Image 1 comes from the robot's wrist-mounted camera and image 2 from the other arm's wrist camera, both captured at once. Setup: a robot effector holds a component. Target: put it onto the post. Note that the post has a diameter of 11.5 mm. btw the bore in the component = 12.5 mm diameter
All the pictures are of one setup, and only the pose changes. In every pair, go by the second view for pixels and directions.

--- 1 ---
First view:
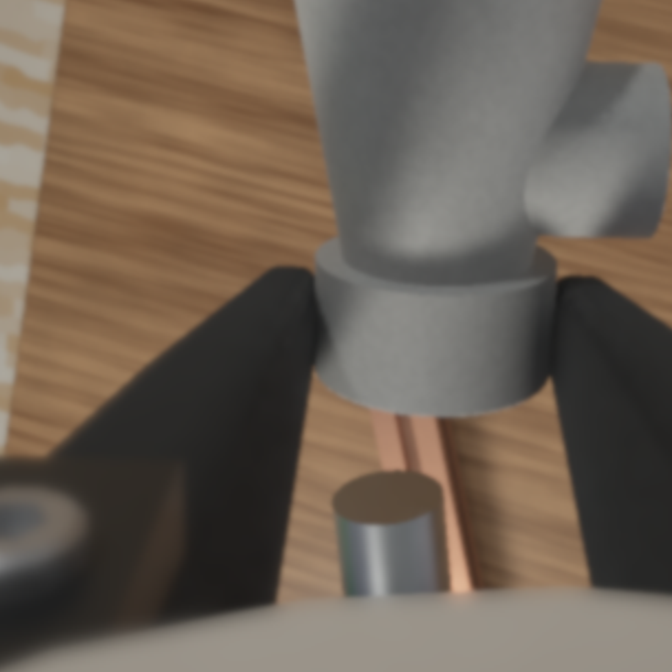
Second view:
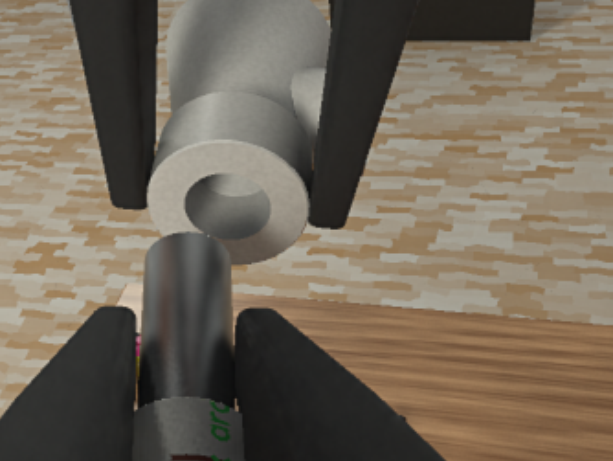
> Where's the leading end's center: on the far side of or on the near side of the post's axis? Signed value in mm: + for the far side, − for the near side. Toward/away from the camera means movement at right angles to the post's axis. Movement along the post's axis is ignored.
1.6
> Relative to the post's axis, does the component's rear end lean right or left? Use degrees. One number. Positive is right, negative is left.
7
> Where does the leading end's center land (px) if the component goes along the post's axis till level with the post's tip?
(229, 272)
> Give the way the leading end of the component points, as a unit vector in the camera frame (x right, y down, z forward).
[-0.12, 0.72, -0.69]

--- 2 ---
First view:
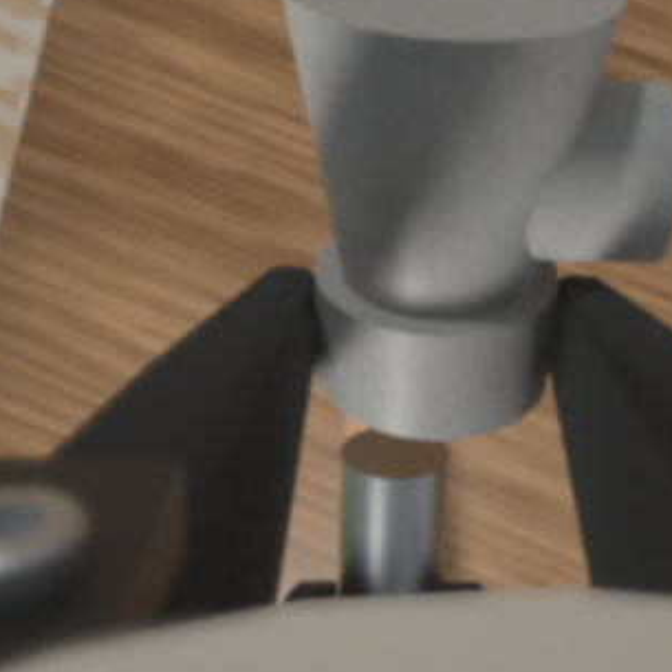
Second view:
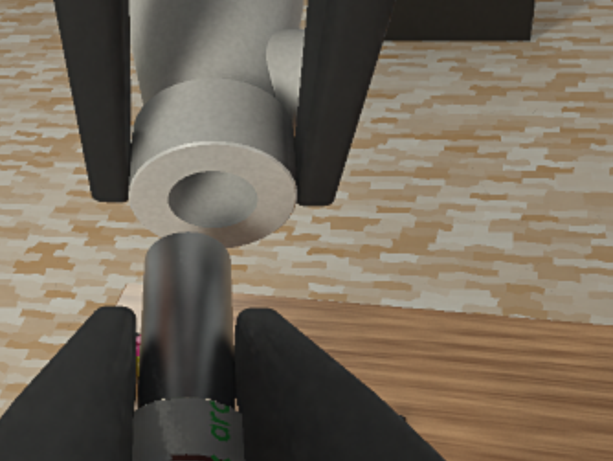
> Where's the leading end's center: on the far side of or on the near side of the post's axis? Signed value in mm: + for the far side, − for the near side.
-1.8
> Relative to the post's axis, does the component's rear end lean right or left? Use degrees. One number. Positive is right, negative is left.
1
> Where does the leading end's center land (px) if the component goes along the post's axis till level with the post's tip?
(213, 253)
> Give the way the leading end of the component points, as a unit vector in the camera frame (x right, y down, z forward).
[-0.01, 0.84, -0.55]

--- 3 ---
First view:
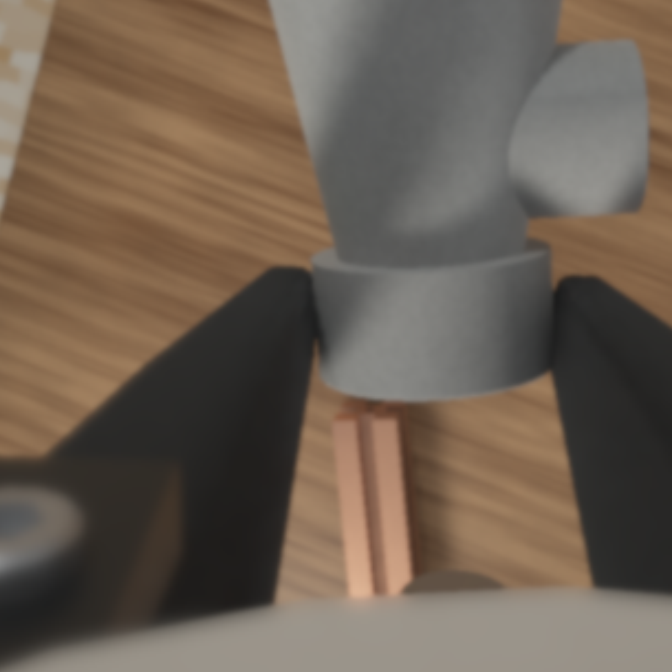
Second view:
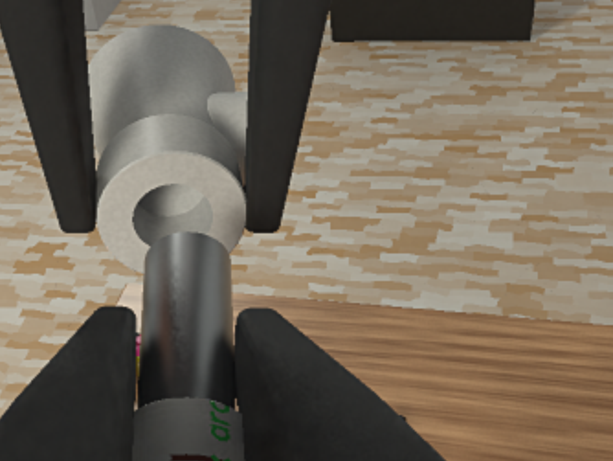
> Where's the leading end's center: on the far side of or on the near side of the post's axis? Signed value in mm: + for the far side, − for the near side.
10.1
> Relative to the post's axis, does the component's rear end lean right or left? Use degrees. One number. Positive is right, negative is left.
-5
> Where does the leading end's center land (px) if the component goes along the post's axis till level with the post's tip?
(170, 315)
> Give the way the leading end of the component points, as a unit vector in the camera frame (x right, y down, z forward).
[0.08, 0.63, -0.78]

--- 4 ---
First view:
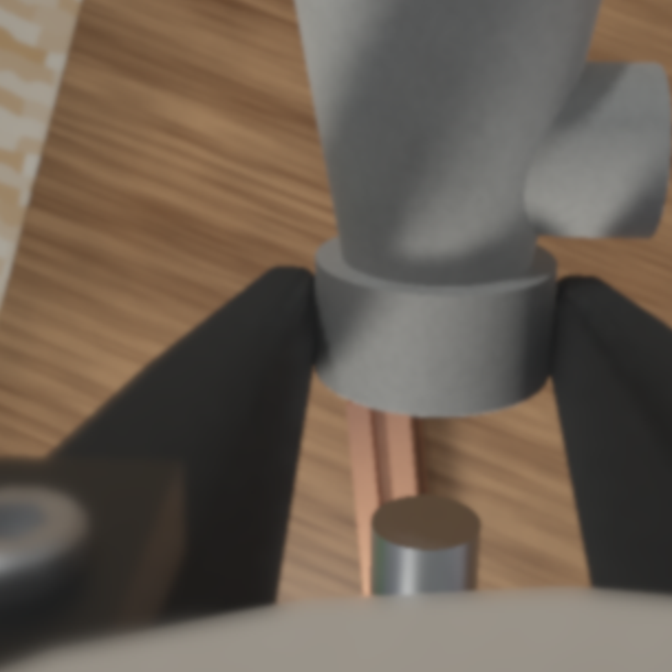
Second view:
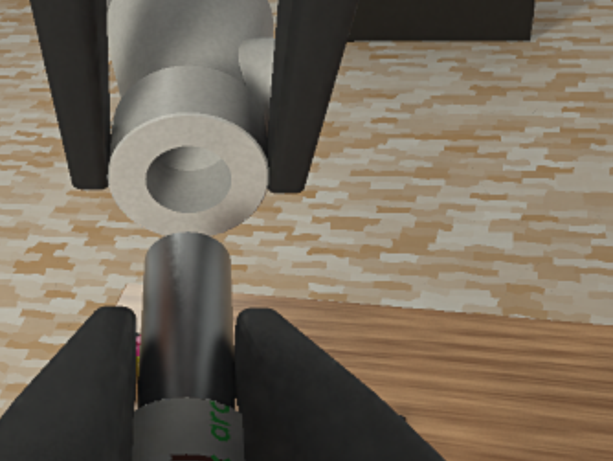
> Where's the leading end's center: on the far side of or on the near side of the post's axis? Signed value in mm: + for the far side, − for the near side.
0.0
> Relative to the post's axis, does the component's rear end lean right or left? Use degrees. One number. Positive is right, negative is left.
0
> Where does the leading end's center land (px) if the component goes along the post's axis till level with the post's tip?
(187, 263)
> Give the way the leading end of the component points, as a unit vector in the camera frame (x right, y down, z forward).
[-0.01, 0.73, -0.68]
